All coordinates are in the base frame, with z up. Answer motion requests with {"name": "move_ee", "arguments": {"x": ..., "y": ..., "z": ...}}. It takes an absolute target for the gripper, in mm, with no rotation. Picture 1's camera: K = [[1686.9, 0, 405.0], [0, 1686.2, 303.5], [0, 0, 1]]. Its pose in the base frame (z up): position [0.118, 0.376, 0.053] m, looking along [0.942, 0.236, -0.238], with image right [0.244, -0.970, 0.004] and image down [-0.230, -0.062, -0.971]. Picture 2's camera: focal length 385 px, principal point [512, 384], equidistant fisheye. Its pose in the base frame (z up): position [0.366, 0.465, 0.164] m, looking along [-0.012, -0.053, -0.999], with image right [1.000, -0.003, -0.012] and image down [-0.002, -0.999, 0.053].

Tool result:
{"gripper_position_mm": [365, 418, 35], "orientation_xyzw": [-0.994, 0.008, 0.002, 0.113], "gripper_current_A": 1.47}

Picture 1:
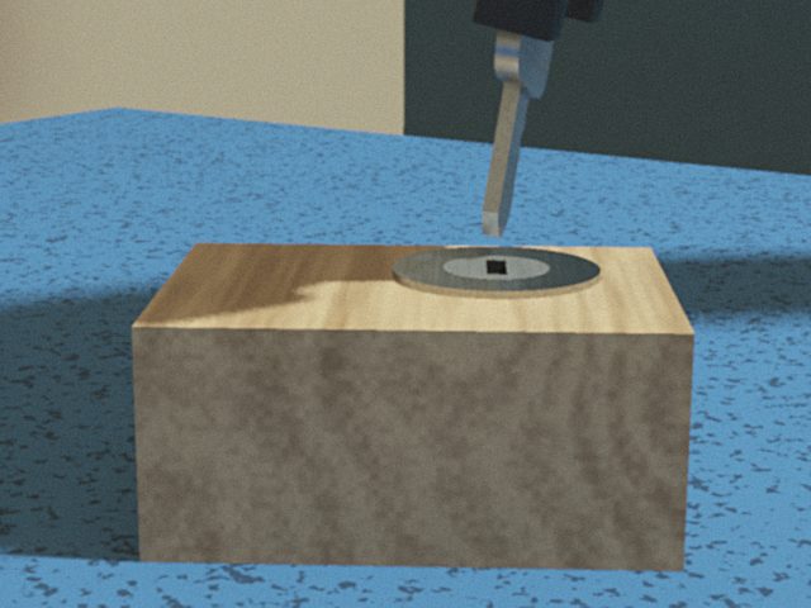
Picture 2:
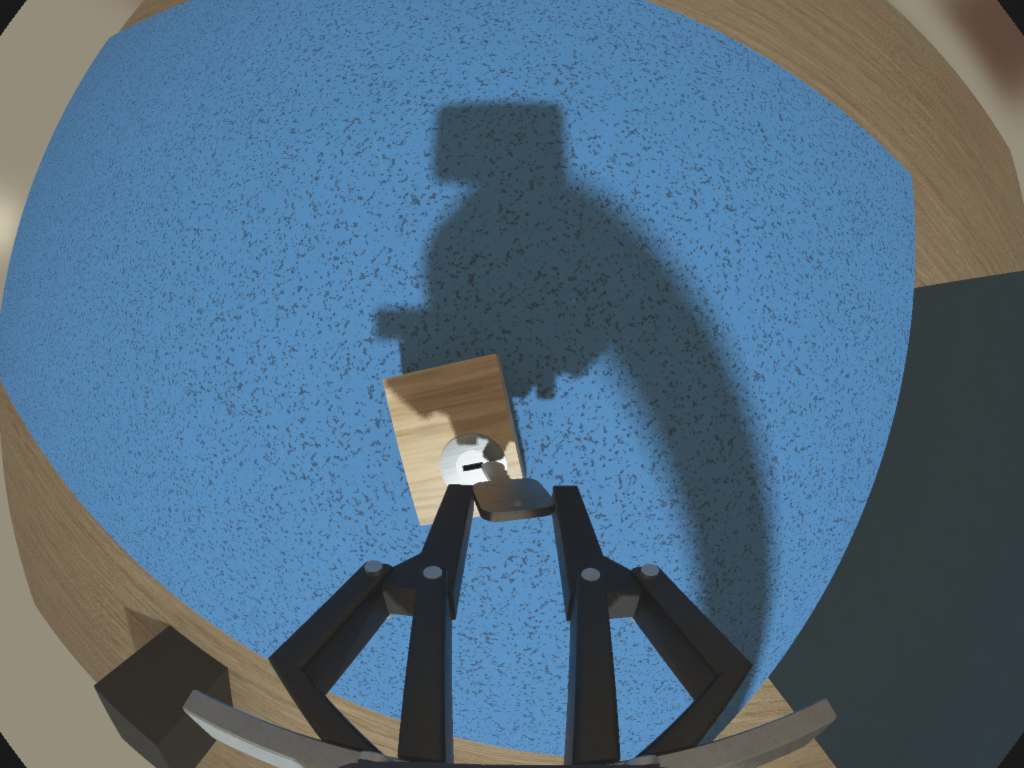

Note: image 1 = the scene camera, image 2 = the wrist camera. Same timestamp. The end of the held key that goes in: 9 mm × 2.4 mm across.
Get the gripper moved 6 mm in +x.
{"name": "move_ee", "arguments": {"x": 371, "y": 418, "z": 35}}
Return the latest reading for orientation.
[-0.994, 0.008, 0.002, 0.113]
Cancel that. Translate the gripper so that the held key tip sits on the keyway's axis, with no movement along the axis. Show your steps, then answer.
Now at [365, 418, 35]
Move by [-8, -2, 0]
x: 365 - 8 = 357
y: 418 - 2 = 416
z: 35 + 0 = 35
Answer: {"name": "move_ee", "arguments": {"x": 357, "y": 416, "z": 35}}
